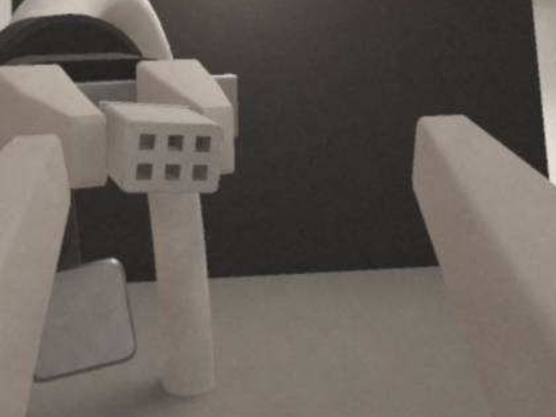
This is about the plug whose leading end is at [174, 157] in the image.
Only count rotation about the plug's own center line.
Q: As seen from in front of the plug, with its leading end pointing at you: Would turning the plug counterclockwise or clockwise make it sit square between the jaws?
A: counterclockwise
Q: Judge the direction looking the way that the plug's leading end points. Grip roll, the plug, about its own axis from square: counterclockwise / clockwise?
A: counterclockwise
